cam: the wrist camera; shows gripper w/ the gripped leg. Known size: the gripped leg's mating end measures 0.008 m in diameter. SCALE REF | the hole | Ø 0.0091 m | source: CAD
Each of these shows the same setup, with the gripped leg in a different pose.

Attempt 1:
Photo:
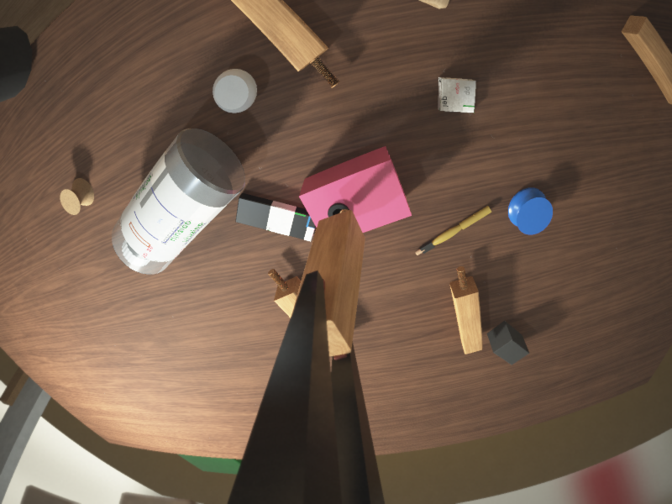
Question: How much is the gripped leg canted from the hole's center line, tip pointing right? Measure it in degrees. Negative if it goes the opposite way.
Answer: 4

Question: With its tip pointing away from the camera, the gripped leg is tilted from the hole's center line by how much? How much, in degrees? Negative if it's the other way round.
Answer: 0

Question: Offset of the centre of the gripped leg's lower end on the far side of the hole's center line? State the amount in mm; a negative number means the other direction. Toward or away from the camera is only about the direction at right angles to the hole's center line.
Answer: -2.4

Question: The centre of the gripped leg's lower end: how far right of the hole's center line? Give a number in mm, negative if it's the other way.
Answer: 4.7

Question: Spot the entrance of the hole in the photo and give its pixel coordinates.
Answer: (338, 214)

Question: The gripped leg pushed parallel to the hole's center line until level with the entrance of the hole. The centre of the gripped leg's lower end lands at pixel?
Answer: (345, 211)

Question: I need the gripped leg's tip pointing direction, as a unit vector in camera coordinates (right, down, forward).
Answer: [0.13, -0.59, 0.80]

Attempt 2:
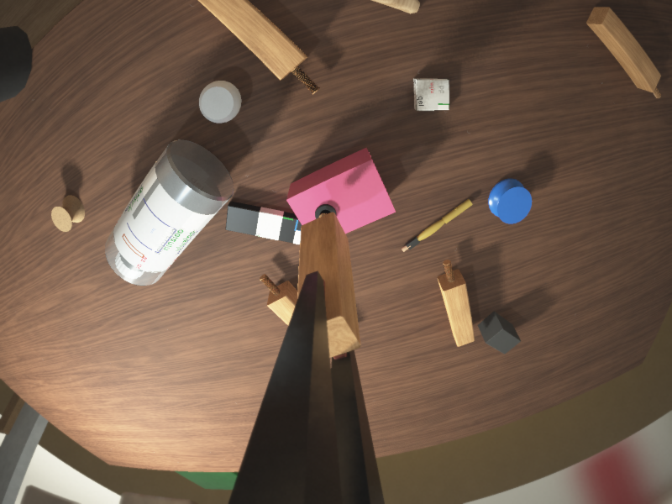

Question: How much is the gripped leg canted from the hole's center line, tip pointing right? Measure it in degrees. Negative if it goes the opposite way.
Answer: -1

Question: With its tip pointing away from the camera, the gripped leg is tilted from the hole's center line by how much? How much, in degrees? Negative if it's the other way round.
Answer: 1

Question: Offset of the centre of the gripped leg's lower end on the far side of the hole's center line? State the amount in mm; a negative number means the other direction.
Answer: -3.4

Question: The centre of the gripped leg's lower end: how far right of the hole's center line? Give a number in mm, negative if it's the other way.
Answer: -1.1

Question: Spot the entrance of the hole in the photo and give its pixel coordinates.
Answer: (325, 215)

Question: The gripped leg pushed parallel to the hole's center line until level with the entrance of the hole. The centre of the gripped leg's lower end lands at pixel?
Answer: (324, 211)

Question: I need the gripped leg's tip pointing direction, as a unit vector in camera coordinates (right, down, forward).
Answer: [-0.03, -0.56, 0.83]

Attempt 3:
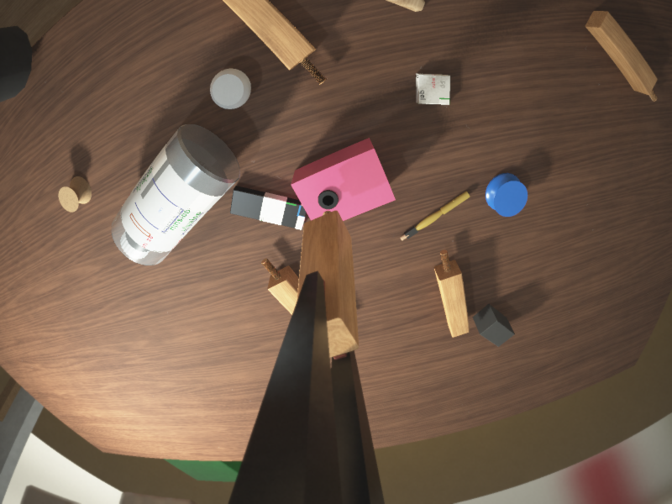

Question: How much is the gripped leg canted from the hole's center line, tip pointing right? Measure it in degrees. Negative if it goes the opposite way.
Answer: 0

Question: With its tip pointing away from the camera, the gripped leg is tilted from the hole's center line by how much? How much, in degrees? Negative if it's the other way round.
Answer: 0

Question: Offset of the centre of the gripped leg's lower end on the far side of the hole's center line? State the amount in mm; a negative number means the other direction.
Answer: 0.0

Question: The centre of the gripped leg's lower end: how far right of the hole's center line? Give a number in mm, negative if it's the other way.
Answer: 0.0

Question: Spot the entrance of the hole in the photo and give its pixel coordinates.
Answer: (328, 200)

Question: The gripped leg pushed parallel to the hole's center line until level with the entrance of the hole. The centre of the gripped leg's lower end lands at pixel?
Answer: (328, 200)

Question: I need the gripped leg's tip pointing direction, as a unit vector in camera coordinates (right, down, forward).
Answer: [0.00, -0.58, 0.82]

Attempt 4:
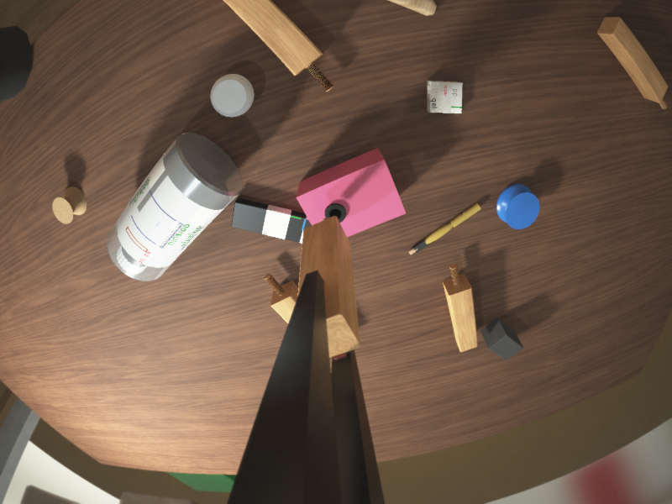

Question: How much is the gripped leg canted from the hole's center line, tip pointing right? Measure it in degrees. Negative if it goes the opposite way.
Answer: 0

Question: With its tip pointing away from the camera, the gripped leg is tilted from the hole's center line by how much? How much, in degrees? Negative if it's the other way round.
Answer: 2

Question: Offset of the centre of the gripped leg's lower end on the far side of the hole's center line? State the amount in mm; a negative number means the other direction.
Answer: 2.5

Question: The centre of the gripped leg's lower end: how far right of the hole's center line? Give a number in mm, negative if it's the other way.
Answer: -6.6

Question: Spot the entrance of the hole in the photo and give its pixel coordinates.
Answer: (335, 214)

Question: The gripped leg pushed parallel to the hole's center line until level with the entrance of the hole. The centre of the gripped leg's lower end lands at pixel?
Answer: (326, 217)

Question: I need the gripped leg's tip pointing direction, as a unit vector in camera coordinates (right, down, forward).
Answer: [-0.01, -0.53, 0.85]

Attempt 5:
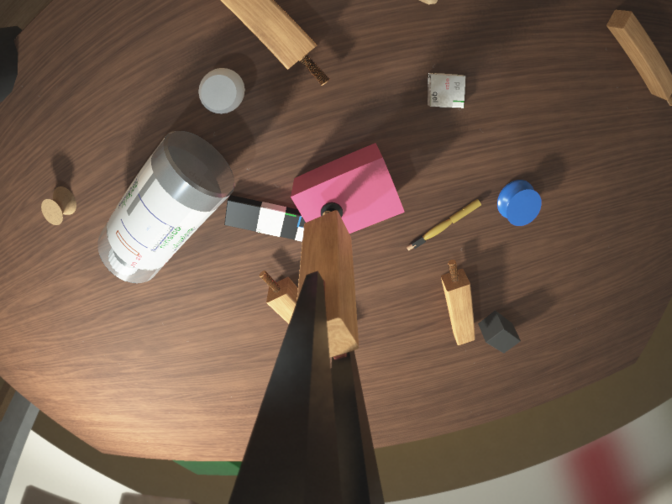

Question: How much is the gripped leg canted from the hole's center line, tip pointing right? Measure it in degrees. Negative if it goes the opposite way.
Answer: 1

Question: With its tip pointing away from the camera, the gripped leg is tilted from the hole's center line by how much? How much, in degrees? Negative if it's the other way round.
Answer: 2

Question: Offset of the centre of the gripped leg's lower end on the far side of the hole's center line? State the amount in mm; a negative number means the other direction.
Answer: 0.9

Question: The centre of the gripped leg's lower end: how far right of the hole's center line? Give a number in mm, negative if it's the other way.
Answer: -2.7

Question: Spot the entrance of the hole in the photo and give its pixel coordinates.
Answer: (331, 213)

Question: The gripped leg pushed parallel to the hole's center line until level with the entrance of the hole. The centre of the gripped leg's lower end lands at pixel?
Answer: (328, 214)

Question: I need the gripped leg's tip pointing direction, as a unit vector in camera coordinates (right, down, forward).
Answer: [0.00, -0.58, 0.82]

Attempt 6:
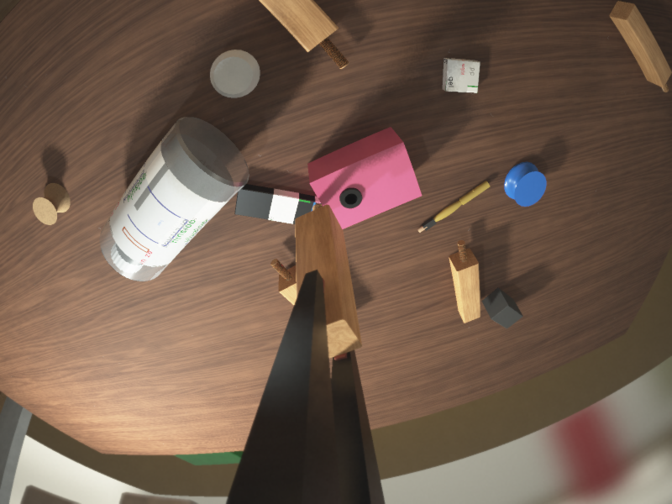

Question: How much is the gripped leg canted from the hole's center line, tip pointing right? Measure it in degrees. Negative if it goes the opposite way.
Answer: 1

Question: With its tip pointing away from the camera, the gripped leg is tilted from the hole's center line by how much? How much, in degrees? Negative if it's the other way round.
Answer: 3

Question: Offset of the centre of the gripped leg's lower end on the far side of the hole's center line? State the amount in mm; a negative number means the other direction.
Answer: 1.4

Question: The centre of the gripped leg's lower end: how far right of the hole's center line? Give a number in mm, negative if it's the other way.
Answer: -24.7

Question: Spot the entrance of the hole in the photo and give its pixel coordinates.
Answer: (351, 199)

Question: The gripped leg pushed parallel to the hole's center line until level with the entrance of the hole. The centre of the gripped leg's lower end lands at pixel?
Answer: (317, 207)

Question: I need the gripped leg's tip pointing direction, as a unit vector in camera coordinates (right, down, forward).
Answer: [-0.07, -0.62, 0.78]

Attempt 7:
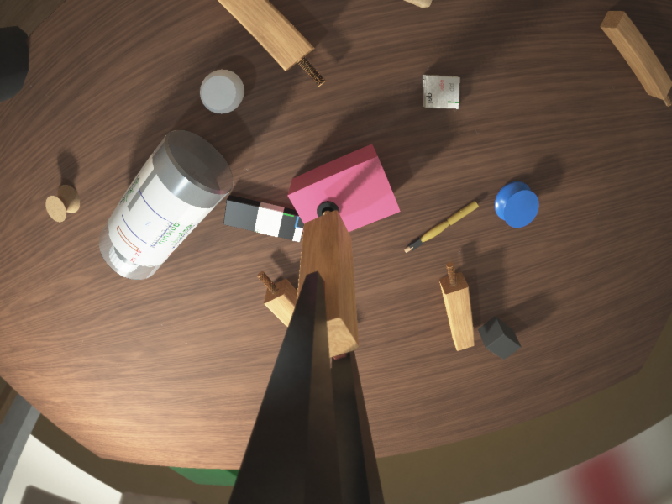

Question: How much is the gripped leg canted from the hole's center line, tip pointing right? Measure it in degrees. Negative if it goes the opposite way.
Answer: 0

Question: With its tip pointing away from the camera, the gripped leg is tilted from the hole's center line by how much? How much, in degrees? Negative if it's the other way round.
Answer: 0

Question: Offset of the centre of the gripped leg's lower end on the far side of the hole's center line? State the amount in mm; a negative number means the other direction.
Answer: 0.5

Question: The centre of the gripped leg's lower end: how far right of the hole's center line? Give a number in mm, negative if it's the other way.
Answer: 0.2

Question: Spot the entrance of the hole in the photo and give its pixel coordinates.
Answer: (327, 212)

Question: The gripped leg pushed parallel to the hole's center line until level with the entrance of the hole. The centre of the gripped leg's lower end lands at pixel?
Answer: (328, 212)

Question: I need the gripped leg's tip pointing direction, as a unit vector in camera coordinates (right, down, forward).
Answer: [0.00, -0.58, 0.82]

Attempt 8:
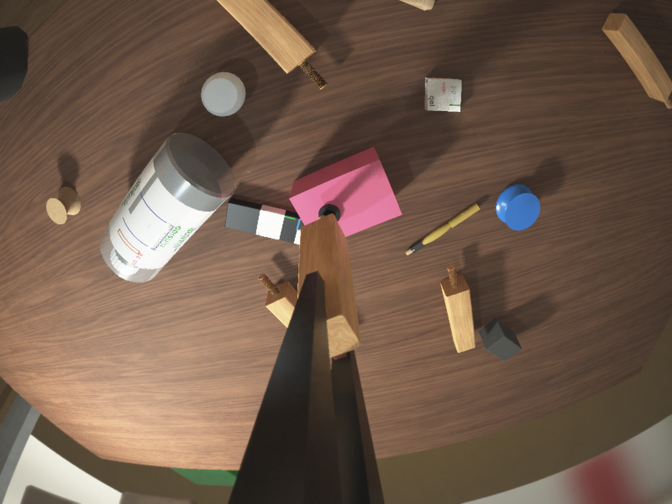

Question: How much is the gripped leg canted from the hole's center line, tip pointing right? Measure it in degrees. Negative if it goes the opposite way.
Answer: -2

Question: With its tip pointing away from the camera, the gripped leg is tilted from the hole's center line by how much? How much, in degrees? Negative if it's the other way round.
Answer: 2

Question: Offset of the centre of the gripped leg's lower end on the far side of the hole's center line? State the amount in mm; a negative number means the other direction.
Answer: 2.3

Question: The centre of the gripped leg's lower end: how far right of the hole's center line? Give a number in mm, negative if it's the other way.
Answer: -4.4

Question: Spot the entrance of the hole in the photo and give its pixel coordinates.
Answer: (329, 215)

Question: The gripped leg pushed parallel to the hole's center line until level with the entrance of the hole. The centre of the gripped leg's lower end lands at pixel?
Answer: (323, 218)

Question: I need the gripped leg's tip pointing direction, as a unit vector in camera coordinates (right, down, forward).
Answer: [-0.04, -0.54, 0.84]
